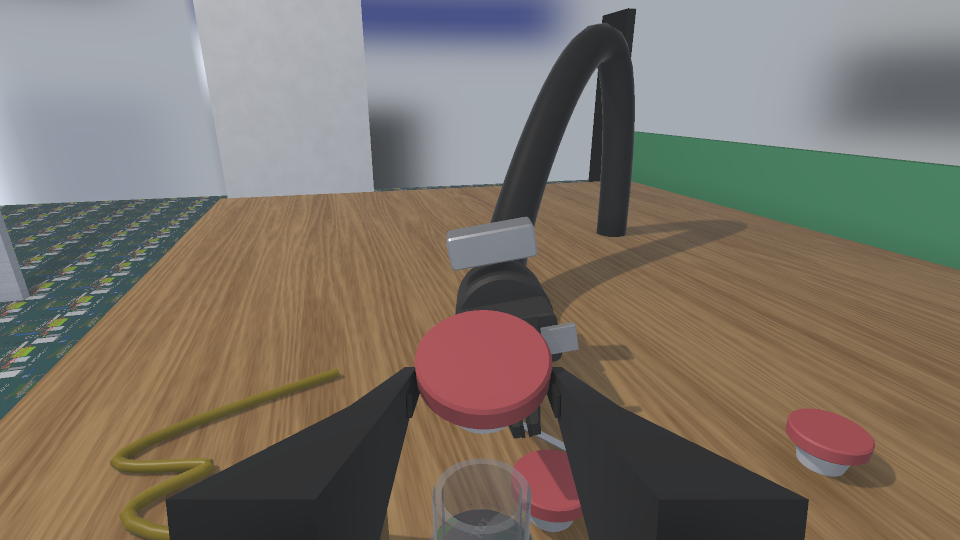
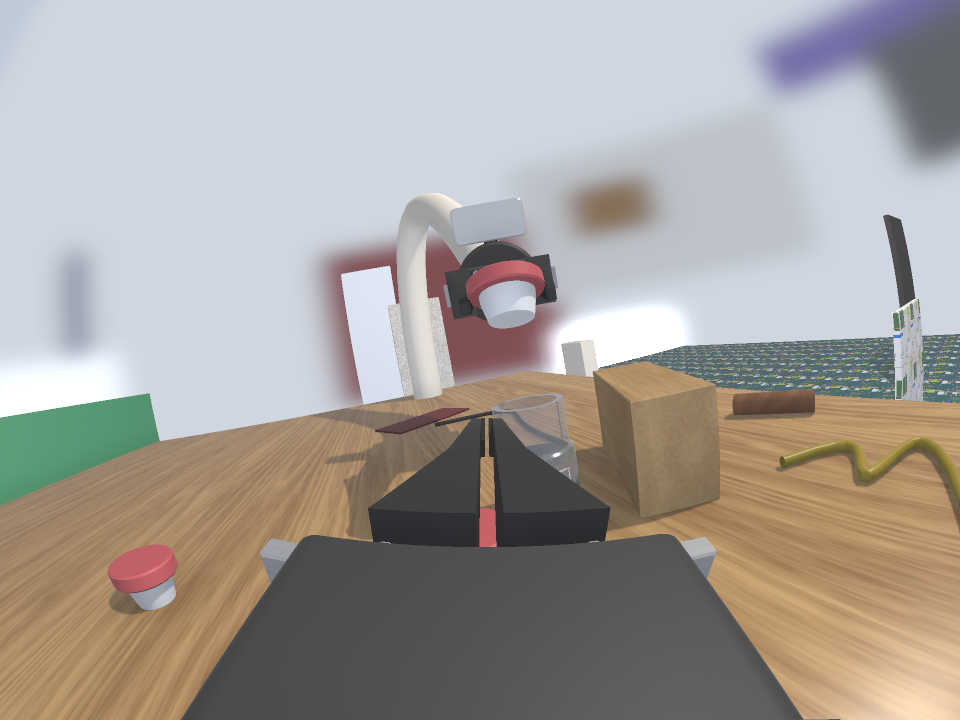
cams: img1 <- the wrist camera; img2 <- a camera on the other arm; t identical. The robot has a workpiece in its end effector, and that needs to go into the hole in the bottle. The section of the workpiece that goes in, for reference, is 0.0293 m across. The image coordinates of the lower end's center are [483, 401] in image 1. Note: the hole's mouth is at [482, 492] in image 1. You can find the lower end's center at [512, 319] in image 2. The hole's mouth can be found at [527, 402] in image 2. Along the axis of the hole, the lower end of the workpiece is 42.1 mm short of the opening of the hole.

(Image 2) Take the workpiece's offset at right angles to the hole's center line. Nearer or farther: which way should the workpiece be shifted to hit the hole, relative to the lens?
Nearer
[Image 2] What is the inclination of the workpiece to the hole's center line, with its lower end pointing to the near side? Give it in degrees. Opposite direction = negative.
+18.7
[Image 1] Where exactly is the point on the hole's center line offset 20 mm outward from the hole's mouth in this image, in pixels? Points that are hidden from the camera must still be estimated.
[482, 448]
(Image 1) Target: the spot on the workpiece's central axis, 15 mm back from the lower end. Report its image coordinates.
[483, 372]
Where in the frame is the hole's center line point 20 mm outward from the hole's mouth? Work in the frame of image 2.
[520, 363]
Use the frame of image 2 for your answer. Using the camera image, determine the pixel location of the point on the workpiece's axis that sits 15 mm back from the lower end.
[506, 293]
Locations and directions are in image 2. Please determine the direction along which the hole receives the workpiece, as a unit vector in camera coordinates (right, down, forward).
[0.18, 0.98, 0.03]
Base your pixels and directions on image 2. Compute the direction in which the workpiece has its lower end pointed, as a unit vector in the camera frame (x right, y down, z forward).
[0.15, 0.94, -0.29]
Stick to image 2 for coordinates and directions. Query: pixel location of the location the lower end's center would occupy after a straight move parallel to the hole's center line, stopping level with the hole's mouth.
[526, 400]
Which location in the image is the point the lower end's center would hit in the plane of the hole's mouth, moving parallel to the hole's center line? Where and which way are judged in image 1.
[482, 501]
